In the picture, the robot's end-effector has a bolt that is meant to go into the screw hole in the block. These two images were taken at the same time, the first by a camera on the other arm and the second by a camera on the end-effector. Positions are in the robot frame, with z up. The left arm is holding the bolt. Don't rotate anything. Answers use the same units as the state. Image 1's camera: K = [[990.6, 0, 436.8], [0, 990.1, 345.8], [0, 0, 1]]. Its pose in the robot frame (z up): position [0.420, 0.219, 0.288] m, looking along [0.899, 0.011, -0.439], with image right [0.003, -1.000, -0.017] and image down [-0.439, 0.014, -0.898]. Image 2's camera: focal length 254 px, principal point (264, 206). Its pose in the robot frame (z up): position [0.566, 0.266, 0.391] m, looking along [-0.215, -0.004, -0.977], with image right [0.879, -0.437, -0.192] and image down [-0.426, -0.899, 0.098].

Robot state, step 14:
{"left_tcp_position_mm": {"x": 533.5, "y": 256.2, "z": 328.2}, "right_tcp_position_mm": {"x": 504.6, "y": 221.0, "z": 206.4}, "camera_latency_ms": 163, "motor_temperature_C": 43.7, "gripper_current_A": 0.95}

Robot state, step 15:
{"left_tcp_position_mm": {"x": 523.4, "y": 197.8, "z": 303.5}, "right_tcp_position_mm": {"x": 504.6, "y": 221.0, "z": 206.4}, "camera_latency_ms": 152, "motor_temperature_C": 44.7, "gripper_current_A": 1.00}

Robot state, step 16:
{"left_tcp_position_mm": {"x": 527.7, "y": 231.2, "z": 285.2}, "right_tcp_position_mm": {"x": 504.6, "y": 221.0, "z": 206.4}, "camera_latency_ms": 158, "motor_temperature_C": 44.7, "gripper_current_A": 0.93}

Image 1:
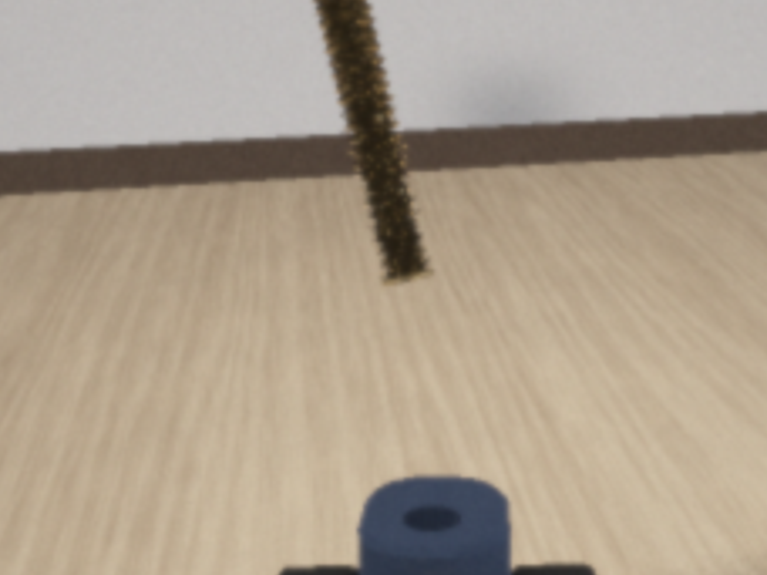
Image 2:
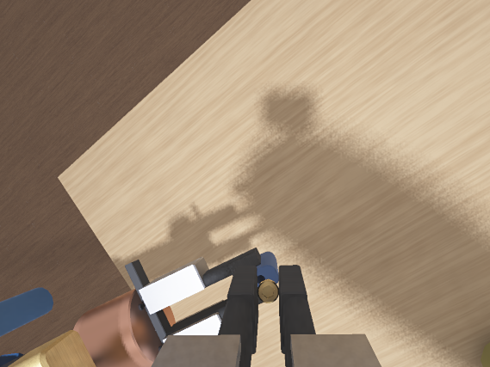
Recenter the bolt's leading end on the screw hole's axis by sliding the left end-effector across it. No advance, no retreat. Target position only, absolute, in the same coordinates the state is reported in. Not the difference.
{"x": 521.2, "y": 229.1, "z": 286.5}
